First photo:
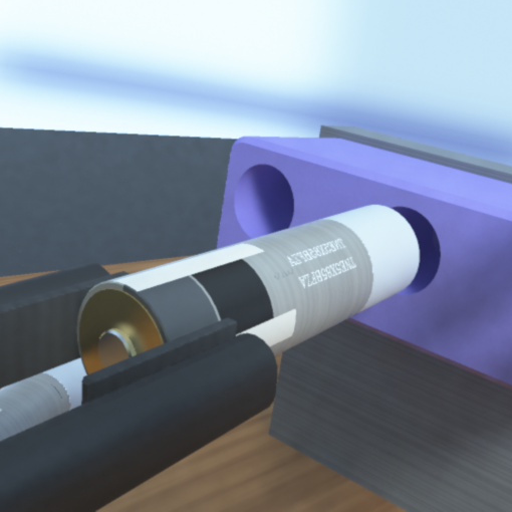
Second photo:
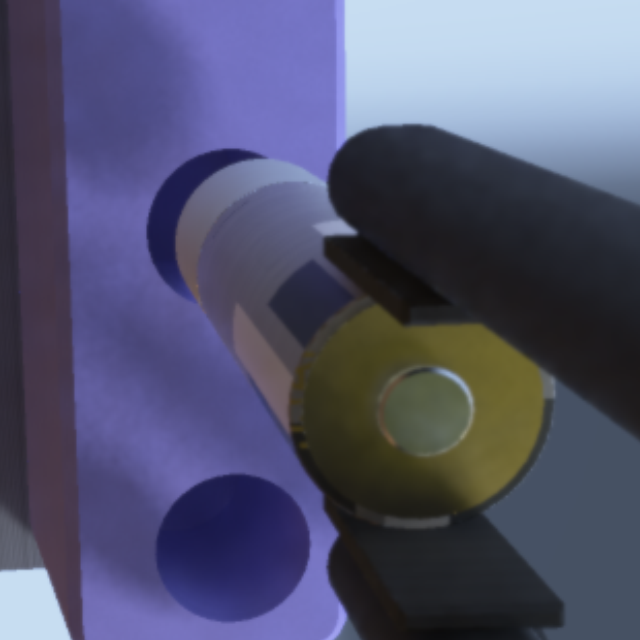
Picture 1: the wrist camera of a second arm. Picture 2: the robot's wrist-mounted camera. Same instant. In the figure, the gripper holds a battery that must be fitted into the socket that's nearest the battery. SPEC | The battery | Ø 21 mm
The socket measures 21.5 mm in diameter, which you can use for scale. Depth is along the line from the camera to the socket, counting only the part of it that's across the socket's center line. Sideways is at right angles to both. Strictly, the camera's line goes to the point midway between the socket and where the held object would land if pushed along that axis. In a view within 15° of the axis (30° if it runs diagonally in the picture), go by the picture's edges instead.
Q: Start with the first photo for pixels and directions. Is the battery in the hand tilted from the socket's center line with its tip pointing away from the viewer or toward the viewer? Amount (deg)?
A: toward, 1 deg
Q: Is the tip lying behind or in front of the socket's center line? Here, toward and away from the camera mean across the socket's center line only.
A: in front
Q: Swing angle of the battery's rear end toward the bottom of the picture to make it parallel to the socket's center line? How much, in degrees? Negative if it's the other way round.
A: -5
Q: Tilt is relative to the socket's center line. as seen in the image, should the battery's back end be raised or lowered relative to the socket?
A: it should be raised.
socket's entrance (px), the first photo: (401, 250)
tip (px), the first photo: (380, 249)
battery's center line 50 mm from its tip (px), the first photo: (221, 312)
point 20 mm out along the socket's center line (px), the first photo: (353, 262)
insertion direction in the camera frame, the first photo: [0.51, -0.06, 0.86]
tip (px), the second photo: (259, 241)
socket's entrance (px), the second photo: (227, 229)
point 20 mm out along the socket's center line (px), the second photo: (270, 255)
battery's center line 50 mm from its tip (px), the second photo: (359, 343)
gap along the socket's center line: 10.0 mm
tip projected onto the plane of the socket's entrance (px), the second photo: (238, 228)
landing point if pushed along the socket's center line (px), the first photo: (402, 244)
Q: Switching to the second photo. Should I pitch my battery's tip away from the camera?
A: No.
